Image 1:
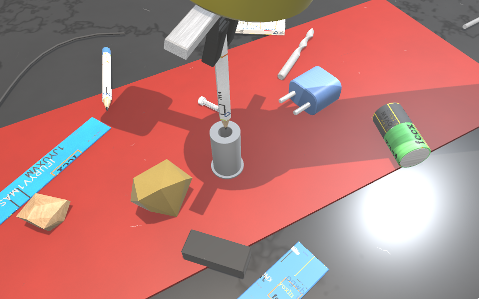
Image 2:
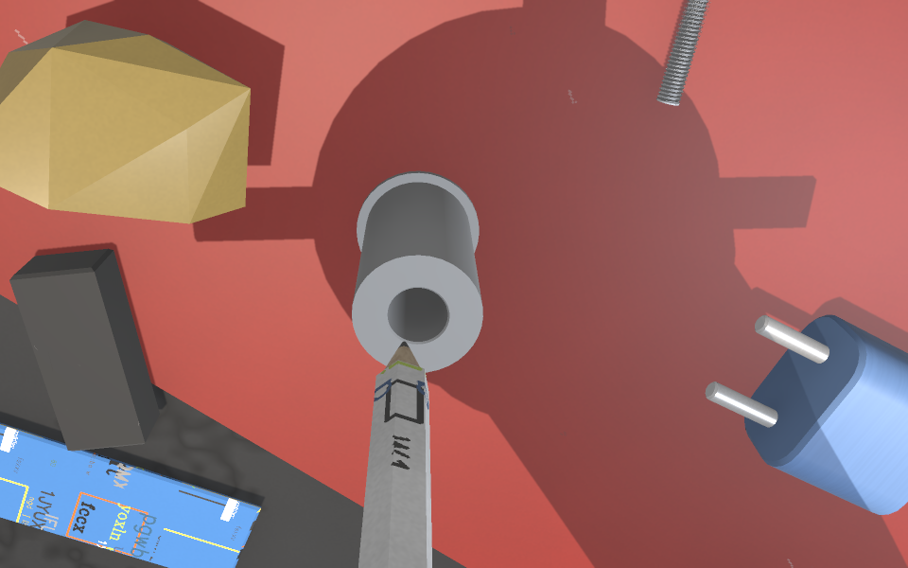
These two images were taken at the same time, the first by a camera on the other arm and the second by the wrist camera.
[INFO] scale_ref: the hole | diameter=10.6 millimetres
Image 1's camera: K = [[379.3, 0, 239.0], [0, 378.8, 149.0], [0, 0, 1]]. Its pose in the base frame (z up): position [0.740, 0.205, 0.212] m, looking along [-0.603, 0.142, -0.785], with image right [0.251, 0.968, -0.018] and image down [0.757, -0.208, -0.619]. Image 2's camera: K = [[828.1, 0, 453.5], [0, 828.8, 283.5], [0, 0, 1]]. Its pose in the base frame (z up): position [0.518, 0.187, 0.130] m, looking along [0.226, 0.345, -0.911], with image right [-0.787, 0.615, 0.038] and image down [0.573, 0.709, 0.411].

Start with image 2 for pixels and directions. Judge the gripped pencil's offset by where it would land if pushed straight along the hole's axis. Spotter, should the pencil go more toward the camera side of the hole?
Yes

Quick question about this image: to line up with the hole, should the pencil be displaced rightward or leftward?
It should be displaced rightward.

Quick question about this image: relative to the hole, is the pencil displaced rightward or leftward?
It's displaced leftward.

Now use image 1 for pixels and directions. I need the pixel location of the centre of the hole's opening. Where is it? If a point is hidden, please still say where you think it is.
(225, 131)

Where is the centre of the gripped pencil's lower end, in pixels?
(225, 129)

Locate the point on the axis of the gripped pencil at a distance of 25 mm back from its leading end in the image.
(224, 104)

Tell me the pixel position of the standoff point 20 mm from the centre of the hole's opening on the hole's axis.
(223, 112)

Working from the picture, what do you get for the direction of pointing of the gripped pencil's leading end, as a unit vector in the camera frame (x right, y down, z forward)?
[0.02, 0.62, 0.79]

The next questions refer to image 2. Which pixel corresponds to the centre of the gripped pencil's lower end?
(404, 343)

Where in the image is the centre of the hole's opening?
(417, 316)

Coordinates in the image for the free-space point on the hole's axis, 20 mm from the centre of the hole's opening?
(417, 374)

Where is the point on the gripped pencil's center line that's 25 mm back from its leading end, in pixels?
(401, 428)

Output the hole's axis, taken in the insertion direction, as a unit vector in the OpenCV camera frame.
[-0.04, -0.41, 0.91]

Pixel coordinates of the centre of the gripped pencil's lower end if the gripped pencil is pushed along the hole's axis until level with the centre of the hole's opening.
(404, 326)

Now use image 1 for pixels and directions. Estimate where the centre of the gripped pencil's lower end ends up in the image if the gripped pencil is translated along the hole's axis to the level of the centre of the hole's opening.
(226, 134)
